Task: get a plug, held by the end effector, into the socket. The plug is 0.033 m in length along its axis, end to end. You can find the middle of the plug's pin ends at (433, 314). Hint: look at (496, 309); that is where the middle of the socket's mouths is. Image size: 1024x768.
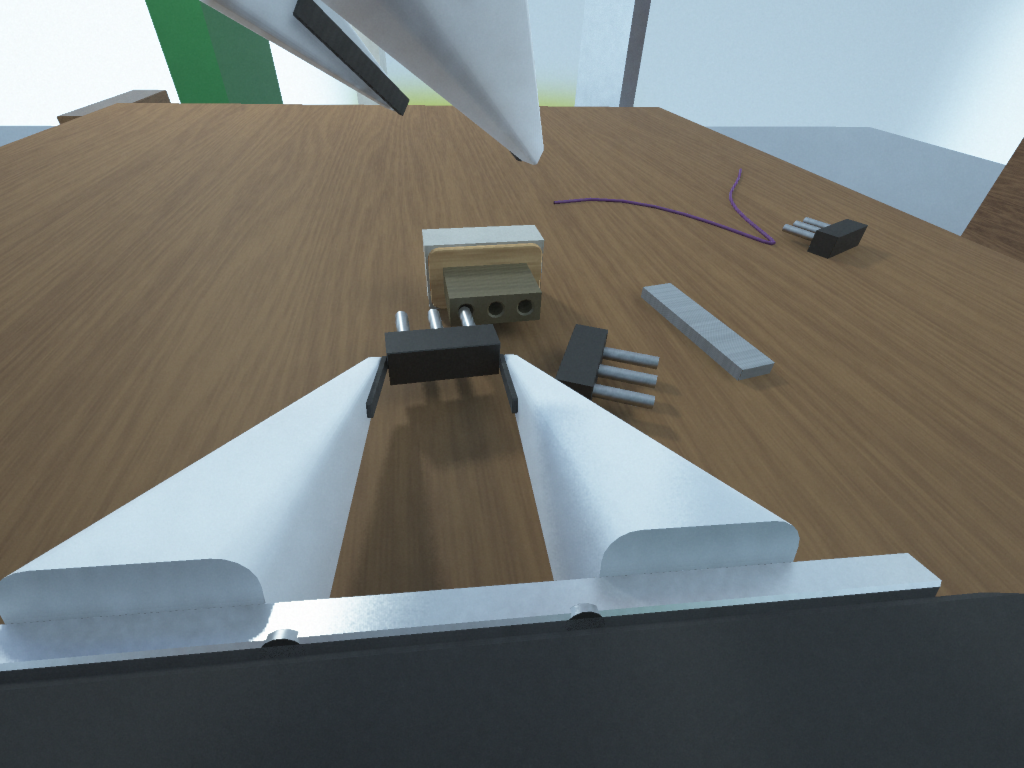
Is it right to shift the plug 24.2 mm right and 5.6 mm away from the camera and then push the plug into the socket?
No. Swing the plug's tail end 3° left, pivoting on its leading end. Then make that move, and push it straight in.

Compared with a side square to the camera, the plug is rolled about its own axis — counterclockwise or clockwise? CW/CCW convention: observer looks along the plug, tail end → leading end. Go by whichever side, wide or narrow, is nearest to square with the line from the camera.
clockwise

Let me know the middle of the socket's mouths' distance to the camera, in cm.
19.3 cm

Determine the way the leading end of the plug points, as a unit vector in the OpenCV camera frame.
[-0.25, -0.61, 0.75]

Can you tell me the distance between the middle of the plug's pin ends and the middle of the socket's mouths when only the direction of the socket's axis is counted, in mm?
1.7

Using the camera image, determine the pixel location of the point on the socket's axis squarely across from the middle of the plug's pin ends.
(496, 311)

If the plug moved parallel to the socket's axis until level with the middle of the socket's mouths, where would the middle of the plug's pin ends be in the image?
(432, 311)
